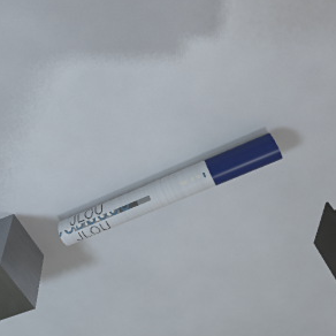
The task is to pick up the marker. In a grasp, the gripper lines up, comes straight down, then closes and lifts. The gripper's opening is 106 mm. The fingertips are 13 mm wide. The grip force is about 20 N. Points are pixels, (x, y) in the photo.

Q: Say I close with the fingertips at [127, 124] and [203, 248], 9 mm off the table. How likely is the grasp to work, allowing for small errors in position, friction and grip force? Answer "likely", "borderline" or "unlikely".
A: borderline
